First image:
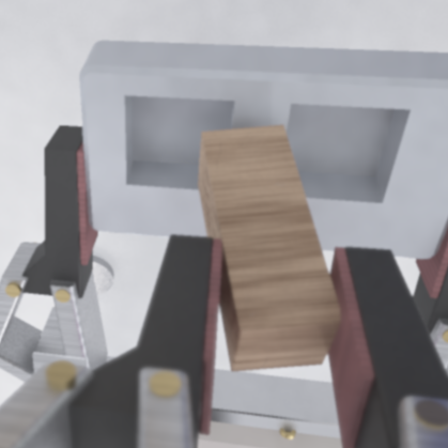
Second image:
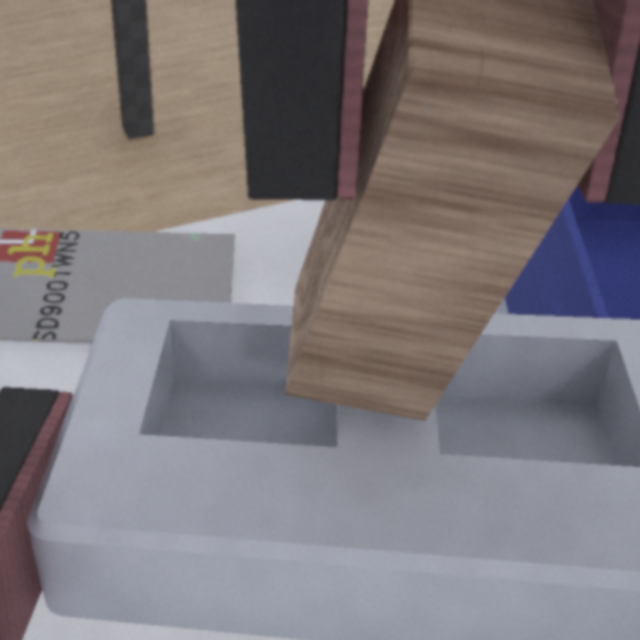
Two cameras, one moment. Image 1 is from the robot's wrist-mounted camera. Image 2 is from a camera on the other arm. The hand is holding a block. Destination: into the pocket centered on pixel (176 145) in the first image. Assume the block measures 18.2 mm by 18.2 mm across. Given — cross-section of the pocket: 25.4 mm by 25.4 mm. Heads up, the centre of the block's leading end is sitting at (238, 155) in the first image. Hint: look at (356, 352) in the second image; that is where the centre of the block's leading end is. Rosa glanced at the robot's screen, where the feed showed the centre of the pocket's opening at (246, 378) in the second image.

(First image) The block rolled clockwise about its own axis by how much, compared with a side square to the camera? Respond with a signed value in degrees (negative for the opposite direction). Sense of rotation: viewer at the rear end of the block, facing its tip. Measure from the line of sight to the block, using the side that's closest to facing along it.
+14
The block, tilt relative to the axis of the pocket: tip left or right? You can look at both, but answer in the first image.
Left
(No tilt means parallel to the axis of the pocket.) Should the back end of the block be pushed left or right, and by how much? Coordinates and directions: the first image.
Left, 13°
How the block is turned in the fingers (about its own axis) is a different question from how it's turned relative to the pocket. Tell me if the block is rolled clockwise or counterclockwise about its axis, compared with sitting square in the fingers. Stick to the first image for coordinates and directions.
Clockwise
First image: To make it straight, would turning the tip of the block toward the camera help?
No
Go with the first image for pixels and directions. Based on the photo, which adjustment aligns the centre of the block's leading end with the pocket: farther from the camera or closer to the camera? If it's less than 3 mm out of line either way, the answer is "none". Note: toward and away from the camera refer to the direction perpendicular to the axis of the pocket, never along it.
none
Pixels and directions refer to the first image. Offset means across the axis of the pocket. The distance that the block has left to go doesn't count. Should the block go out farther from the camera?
Yes
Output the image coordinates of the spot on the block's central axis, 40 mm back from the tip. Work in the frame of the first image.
(273, 304)
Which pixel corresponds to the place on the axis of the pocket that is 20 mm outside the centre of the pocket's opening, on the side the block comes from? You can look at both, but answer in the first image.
(168, 192)
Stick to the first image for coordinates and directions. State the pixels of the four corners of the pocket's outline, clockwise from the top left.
(124, 95), (234, 100), (225, 192), (126, 184)
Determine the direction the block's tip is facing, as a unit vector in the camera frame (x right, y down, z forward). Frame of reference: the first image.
[-0.05, -0.81, 0.59]
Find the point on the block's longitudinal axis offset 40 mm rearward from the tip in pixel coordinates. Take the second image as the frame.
(469, 115)
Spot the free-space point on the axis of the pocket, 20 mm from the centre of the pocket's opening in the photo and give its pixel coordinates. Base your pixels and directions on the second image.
(244, 253)
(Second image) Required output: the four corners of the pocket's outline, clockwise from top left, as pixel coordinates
(169, 320), (341, 327), (337, 447), (138, 434)
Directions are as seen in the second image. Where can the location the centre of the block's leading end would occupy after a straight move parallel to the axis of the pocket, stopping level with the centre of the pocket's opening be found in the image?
(354, 378)
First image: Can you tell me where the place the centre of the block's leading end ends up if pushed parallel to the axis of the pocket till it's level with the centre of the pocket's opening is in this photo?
(238, 145)
